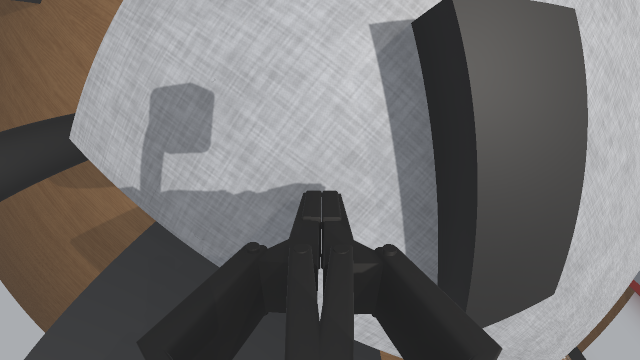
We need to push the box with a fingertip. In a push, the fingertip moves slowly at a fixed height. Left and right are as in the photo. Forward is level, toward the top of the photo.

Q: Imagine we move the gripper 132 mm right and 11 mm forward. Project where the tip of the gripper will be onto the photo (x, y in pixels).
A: [532, 191]

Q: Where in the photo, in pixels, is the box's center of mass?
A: [512, 177]

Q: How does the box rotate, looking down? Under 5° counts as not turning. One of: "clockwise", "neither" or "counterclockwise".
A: counterclockwise
